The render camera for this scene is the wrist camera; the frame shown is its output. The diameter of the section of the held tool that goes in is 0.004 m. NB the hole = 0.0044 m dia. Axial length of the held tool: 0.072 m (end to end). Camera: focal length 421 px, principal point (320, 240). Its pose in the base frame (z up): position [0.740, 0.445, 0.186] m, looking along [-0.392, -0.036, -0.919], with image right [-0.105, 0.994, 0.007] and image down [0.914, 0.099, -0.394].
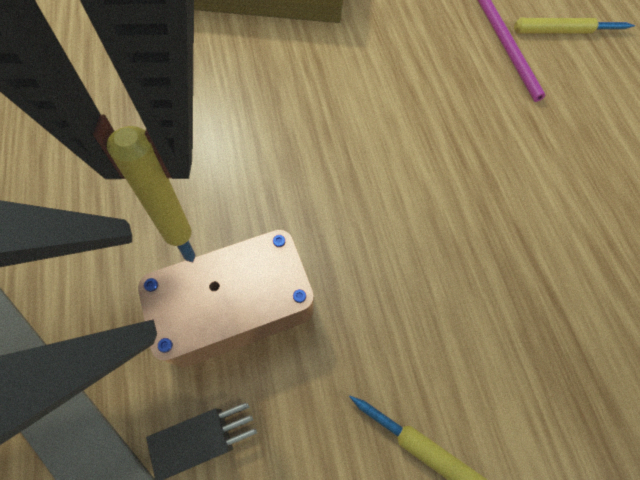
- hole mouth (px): (214, 286)
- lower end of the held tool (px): (192, 261)
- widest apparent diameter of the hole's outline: 11 px
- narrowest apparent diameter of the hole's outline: 10 px
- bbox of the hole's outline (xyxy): [208, 281, 219, 291]
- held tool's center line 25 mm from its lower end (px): (177, 233)
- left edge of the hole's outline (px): (208, 286)
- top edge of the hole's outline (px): (214, 281)
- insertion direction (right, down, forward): [-0.01, 0.39, 0.92]
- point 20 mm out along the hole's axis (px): (201, 269)
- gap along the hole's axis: 21.1 mm
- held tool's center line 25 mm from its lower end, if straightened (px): (170, 233)
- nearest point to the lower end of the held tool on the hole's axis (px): (200, 268)
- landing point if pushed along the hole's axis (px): (207, 280)
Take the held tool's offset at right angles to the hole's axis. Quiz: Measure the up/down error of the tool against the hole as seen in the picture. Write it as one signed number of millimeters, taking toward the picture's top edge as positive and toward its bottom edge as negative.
+2.6 mm
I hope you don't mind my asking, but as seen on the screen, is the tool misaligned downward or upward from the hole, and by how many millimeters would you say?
Upward, 2.6 mm
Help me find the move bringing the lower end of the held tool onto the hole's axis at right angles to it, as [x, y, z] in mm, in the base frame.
[2.2, 3.5, 0.0]
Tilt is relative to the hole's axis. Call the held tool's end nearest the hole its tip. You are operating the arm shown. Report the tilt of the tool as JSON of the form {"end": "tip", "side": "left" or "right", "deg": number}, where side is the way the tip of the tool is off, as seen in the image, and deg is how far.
{"end": "tip", "side": "left", "deg": 5.1}
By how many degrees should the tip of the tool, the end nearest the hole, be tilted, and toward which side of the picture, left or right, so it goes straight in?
5.1° to the right
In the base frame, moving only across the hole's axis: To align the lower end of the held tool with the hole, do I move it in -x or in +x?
+x
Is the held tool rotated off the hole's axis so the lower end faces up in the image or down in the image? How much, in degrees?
up, 0.3°
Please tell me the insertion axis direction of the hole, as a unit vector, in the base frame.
[0.00, 0.00, -1.00]
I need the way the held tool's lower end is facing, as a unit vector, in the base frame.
[0.00, -0.09, -1.00]
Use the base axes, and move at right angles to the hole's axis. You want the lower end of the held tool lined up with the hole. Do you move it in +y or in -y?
+y
